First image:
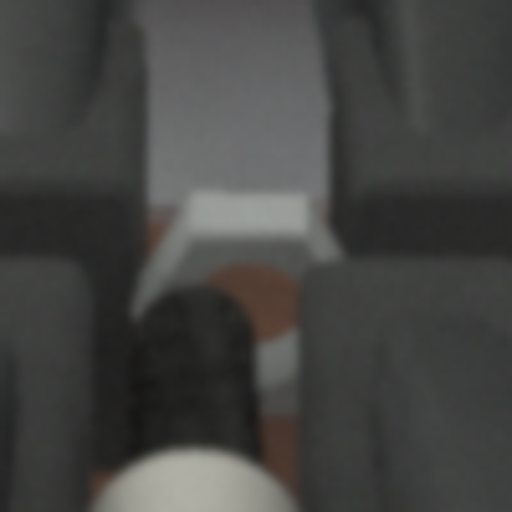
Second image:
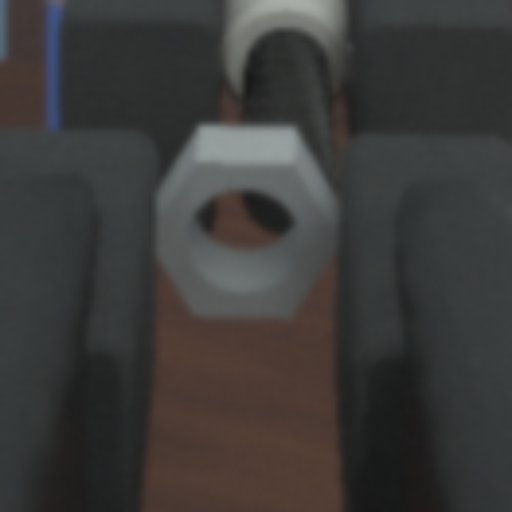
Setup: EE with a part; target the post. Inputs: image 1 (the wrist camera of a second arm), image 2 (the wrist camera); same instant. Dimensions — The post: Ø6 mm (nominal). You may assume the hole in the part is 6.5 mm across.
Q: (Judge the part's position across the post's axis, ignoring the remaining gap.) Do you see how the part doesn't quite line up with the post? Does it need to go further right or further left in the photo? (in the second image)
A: It needs to go further right.
